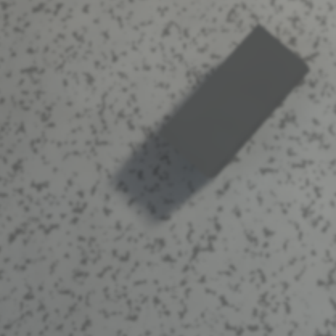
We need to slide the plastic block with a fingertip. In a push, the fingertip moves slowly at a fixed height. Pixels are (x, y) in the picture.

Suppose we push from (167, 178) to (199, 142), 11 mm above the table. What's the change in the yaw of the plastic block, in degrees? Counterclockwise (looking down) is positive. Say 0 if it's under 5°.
0
